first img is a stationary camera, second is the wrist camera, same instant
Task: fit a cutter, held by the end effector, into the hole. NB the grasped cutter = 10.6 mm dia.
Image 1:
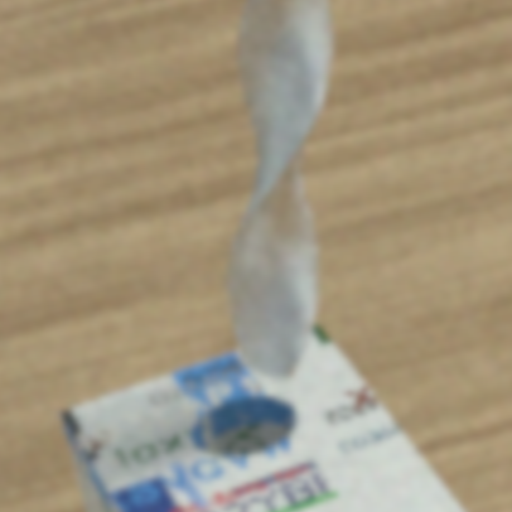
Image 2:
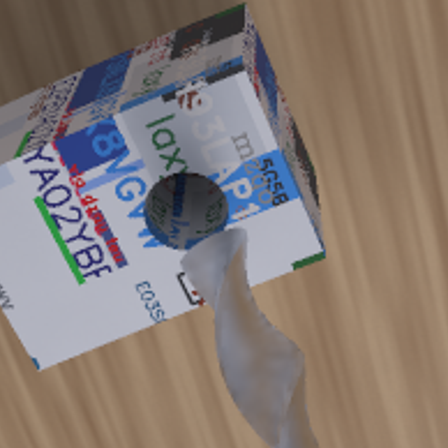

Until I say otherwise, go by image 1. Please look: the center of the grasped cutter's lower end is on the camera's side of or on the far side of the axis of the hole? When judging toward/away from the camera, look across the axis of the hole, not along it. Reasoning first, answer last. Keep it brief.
Image 1: leading end at [268, 365], hole at [244, 426]
Image 2: leading end at [213, 248], hole at [186, 211]
Let g be the gap along the axis, d the offset away from image 1's camera, and s the offset to the right in image 1
s ≈ 4.1 mm
In image 1 it looks 6.1 mm out along the axis: 0.84 g + 0.54 d = 6.1
In image 2 it looks 4.5 mm across the axis (right is positive): 0.95 d + 0.3 s = 4.5
Solving: g = 5.0 mm, d = 3.4 mm
Answer: far side
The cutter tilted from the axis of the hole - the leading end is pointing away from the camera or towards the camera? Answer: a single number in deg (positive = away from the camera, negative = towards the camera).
-14
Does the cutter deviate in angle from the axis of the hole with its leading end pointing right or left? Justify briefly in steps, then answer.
Leading end at [268, 365]
30 mm back along its center line: [281, 106]
If it were straight, that would be at [217, 134]
The difference has a component of 69.8 px right
At about 9.2 px/mm, that's 69.8 / 9.2 = 7.6 mm
Its back end leans asin(7.6 / 30) = 15° that way, so its leading end points left
Answer: left
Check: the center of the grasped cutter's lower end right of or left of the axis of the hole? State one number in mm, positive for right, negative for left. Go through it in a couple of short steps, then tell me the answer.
Leading end at [268, 365], hole at [244, 426]
Gap along the axis ≈ 5.1 mm
Pushed straight in, it lands at [276, 402]
Its miss has a component of 36.2 px right
Scale that way ≈ 8.87 px/mm
Offset = 36.2 / 8.87 = 4.1 mm
Answer: 4.1
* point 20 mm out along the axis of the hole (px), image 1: [210, 276]
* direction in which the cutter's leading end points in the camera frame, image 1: [-0.08, 0.95, 0.29]
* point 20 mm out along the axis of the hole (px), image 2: [178, 275]
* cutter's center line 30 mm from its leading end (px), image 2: [275, 394]
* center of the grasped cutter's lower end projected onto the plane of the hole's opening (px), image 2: [214, 233]
